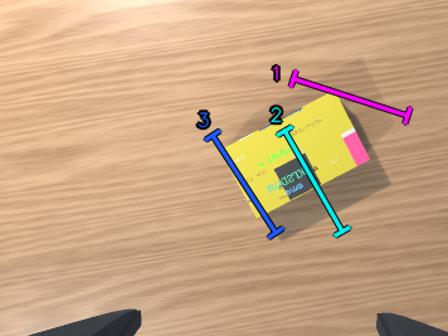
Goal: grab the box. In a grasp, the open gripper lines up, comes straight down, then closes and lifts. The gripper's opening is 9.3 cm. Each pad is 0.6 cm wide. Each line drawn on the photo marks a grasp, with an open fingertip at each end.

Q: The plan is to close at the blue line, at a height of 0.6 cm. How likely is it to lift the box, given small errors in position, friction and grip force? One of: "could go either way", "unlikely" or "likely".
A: likely
